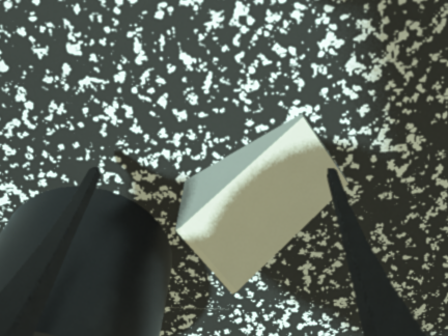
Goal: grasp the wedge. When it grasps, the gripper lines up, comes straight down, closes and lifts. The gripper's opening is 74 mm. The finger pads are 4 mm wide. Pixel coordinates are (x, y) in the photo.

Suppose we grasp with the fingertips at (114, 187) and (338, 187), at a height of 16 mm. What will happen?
It slips out of the fingers as they lift.
